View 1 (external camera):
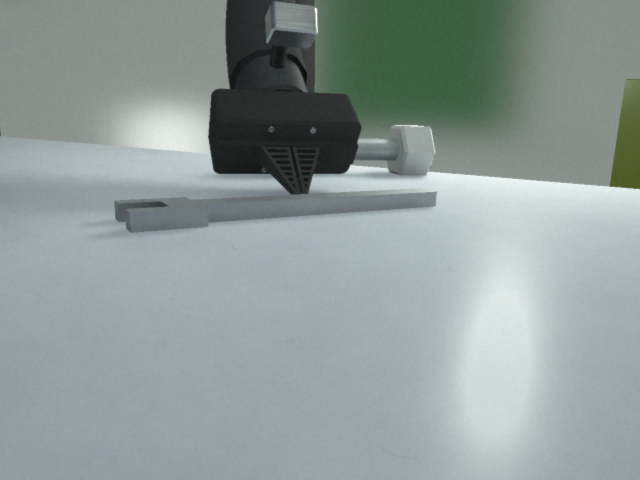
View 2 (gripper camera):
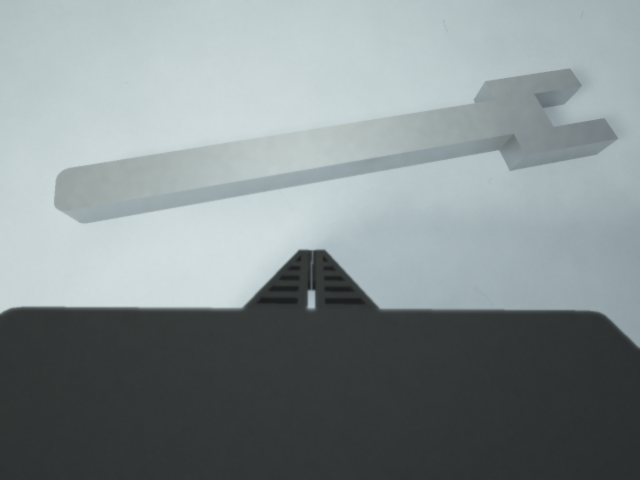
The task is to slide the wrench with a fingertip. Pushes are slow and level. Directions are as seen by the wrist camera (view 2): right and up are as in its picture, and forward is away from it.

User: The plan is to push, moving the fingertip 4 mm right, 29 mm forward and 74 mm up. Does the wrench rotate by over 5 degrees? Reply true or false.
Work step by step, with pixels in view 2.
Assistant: The push goes from [312, 254] to [321, 95].
In view 2, it goes mostly up.
The center of mass is at [370, 146].
The push's line passes left of the center of mass.
Pushing up, left of the center of mass, turns it clockwise.
Answer: true
